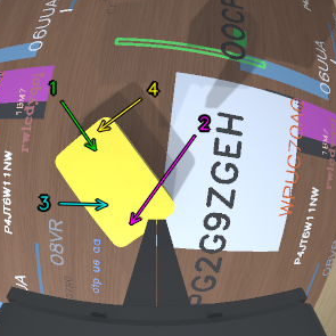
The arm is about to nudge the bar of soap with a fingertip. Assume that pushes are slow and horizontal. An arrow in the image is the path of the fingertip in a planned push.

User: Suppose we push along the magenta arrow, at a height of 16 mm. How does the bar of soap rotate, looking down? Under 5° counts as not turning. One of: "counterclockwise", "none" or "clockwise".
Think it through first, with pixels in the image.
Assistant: The push goes from [194, 136] to [131, 223].
In the image, it goes mostly down.
The center of mass is at [115, 182].
The push's line passes right of the center of mass.
Pushing down, right of the center of mass, turns it clockwise.
Answer: clockwise
